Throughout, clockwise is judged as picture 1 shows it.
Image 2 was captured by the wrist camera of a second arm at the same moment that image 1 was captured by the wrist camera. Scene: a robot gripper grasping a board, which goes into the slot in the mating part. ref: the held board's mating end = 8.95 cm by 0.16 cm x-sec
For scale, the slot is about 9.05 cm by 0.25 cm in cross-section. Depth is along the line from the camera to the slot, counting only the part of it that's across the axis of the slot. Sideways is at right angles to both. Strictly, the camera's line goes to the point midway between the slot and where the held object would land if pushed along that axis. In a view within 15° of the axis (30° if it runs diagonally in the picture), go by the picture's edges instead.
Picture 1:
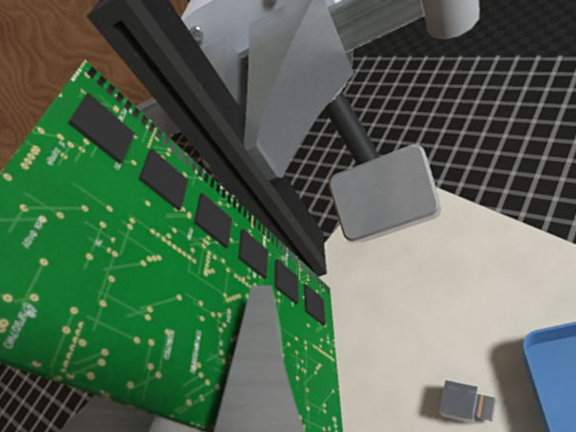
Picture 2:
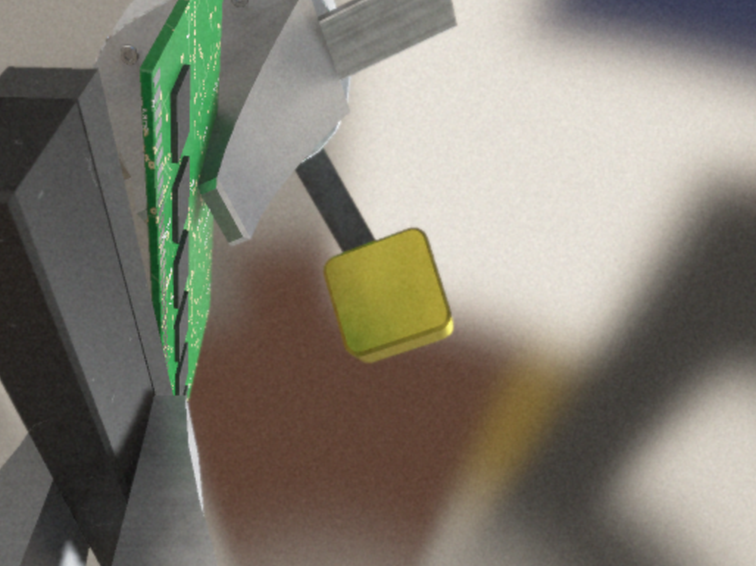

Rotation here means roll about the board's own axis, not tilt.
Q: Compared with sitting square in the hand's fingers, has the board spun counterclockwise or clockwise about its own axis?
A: Counterclockwise
